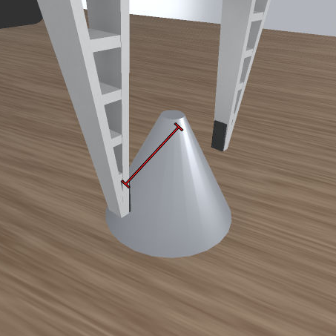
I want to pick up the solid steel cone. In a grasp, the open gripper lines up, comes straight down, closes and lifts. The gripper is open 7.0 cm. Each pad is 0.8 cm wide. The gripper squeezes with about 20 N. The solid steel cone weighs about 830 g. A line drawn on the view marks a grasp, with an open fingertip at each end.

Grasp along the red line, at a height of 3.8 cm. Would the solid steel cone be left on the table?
Yes
